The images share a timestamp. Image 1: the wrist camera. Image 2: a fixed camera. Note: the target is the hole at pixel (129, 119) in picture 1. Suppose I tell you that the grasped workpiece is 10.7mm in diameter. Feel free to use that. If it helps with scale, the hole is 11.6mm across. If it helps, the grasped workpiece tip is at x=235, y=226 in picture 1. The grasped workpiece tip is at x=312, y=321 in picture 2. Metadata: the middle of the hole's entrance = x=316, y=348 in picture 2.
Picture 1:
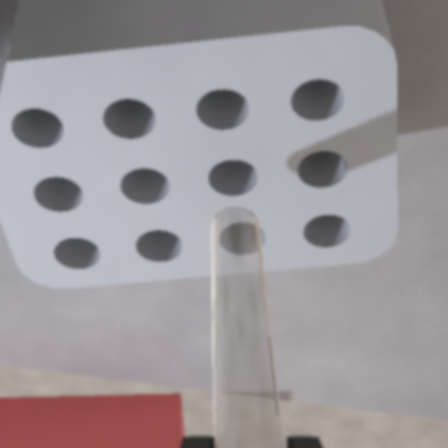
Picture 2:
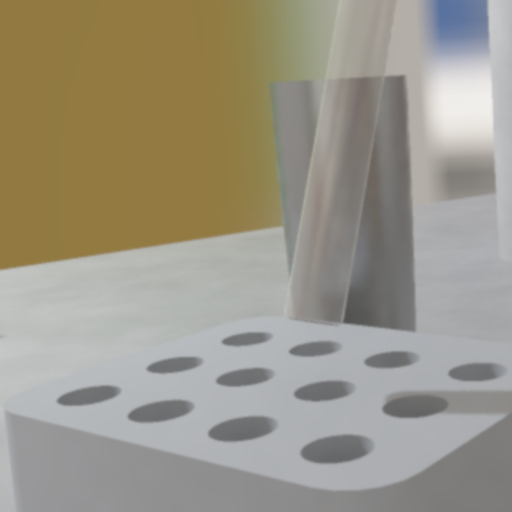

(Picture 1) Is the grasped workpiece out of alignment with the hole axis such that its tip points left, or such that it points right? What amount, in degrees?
Right, 1°
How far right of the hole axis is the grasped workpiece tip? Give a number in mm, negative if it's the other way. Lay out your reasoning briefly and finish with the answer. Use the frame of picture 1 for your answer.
Tip at x=235, y=226, hole at x=129, y=119
Gap along the axis ≈ 13.5 mm
Pushed straight in, it lands at x=233, y=183
Its miss has a component of 105.8 px right
Scale that way ≈ 4.44 px/mm
Offset = 105.8 / 4.44 = 23.8 mm
Final answer: 23.8
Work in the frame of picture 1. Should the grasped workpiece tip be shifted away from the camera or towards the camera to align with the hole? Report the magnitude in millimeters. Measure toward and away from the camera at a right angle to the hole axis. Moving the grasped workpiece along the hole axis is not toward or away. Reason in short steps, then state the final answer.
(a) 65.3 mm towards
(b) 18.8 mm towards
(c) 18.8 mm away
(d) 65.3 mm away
Picture 1: tip at x=235, y=226, hole at x=129, y=119
Picture 2: tip at x=312, y=321, hole at x=316, y=348
Let g be the gap along the axis, d the offset away from picture 1's camera, and s the offset to the right in picture 1
s ≈ 23.8 mm
In picture 1 it looks 21.5 mm out along the axis: 0.65 g + 0.76 d - 0.07 s = 21.5
In picture 2 it looks 4.9 mm out along the axis: 0.96 g - 0.17 d - 0.21 s = 4.9
Solving: g = 13.6 mm, d = 18.8 mm
Final answer: b
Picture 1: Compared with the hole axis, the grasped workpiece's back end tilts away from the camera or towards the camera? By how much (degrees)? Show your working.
Tip at x=235, y=226
50 mm back along its center line: x=243, y=361
If it were straight, that would be at x=241, y=426
The difference has a component of 52.5 px towards the camera
At about 3.3 px/mm, that's 52.5 / 3.3 = 15.9 mm
Its back end leans asin(15.9 / 50) = 19° that way, so its tip points away from the camera
Final answer: Towards, 19°
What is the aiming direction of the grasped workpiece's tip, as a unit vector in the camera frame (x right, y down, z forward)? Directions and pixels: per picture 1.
[0.00, -0.36, 0.93]
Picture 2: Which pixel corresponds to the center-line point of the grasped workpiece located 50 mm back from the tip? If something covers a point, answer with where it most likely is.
x=358, y=57
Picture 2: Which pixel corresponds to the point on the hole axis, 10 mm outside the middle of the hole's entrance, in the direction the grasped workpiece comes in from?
x=312, y=303
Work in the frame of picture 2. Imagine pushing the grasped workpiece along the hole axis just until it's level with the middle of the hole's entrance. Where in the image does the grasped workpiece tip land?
x=318, y=393
